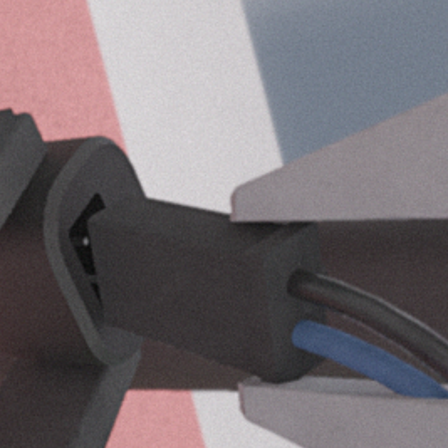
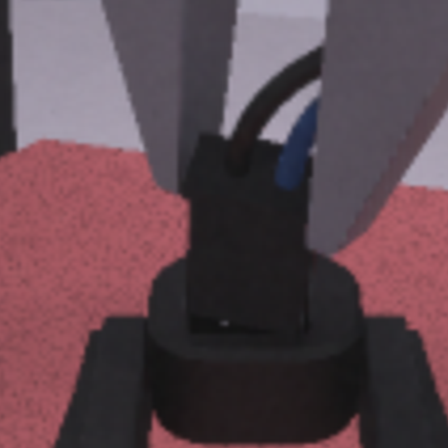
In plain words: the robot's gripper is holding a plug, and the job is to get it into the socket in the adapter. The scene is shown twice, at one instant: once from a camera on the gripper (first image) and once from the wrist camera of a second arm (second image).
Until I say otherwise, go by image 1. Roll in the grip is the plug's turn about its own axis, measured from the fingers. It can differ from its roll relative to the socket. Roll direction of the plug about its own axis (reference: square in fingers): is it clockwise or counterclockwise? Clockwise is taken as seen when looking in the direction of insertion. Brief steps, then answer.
Across its tip, its midline runs from [109, 204] to [127, 312]
Square in the fingers, that would run from [125, 199] to [112, 318]
So it's rolled about 21° counterclockwise
=> counterclockwise
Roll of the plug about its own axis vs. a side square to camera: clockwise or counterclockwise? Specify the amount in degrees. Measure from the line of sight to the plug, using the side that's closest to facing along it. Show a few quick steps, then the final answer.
Across its tip, its midline runs from [109, 204] to [127, 312]
Square to the camera, that would run from [135, 201] to [102, 318]
So it's rolled about 35° counterclockwise
=> counterclockwise, 35°
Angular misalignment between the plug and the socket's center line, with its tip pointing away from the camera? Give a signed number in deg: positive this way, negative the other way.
10
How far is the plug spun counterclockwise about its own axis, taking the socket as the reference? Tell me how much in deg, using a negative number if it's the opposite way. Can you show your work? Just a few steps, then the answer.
Across its tip, its midline runs from [109, 204] to [127, 312]
Matched to the socket, that would run from [100, 211] to [136, 305]
So it's rolled about 12° clockwise
=> -12
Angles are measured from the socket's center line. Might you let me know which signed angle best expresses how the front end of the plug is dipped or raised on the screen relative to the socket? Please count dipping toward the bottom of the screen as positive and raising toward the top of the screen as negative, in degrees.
-12°
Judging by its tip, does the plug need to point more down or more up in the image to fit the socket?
down
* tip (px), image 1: [118, 259]
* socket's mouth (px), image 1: [105, 260]
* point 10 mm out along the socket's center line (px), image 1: [180, 259]
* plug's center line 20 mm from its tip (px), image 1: [263, 298]
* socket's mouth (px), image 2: [248, 311]
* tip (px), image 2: [248, 300]
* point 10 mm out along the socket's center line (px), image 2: [248, 248]
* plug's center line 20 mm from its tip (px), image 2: [259, 197]
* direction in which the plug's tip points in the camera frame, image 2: [-0.06, 0.72, 0.69]
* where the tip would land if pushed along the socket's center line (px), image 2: [248, 311]
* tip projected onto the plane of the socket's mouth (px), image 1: [105, 259]
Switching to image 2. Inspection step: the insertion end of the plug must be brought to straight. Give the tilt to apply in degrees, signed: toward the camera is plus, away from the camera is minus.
16°
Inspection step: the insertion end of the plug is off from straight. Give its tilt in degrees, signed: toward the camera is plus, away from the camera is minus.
-16°
